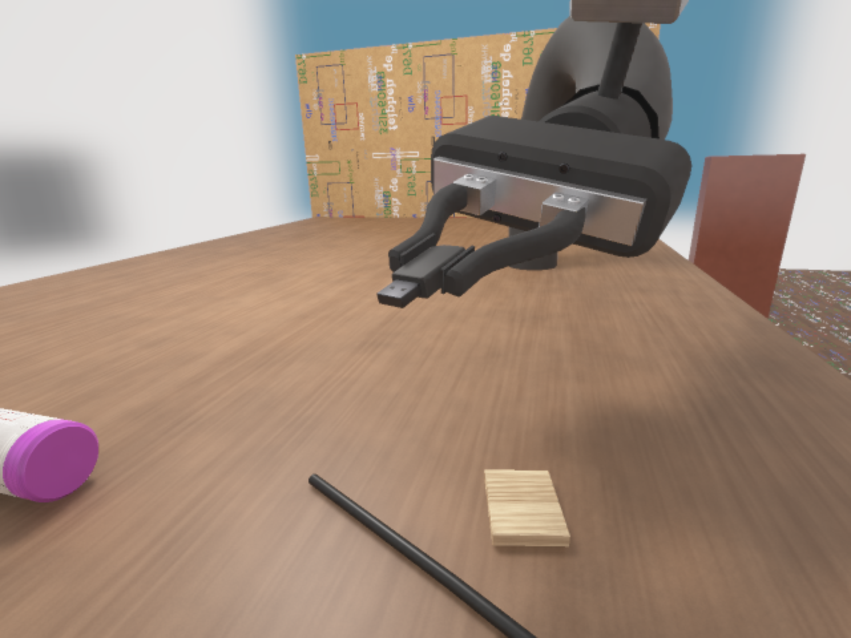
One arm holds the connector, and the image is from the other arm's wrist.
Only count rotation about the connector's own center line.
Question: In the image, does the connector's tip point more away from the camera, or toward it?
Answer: Toward

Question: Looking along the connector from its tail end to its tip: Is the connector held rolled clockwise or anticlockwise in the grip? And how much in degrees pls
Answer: Clockwise, 11 degrees
